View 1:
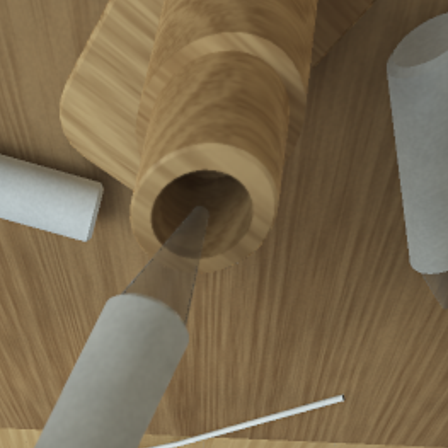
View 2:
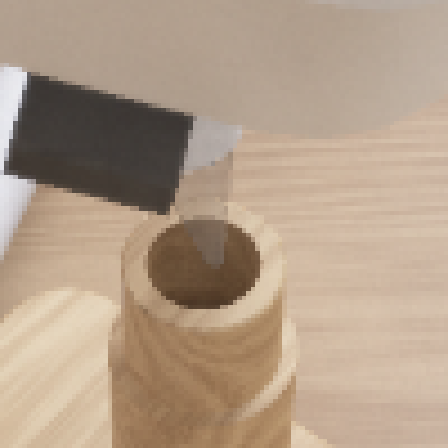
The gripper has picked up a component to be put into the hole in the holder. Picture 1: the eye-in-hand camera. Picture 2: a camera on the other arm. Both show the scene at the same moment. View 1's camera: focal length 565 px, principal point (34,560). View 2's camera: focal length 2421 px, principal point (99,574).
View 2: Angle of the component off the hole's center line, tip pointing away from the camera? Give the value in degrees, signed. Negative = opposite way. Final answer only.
-17
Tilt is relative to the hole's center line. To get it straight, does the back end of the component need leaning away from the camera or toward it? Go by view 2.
Toward the camera
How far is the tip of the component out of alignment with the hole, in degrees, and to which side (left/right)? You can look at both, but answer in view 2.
10 degrees, right
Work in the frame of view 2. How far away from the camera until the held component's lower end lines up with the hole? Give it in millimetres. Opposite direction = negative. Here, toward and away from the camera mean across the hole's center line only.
0.1
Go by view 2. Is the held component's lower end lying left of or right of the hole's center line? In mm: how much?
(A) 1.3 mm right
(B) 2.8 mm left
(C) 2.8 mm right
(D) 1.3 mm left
A
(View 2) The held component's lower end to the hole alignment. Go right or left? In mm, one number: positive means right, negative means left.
-1.3
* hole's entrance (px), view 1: (200,217)
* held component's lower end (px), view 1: (201,212)
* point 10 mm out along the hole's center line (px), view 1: (190,274)
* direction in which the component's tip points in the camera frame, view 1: [0.44, -0.90, 0.04]
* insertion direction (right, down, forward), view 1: [0.22, -0.93, 0.30]
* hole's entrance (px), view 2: (203,263)
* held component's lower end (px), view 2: (214,261)
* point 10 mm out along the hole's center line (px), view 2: (204,210)
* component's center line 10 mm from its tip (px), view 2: (199,192)
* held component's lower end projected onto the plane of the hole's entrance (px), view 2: (214,264)
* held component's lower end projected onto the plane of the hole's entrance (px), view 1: (202,209)
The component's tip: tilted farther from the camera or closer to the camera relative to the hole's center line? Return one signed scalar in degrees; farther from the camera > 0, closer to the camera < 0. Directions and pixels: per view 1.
-12
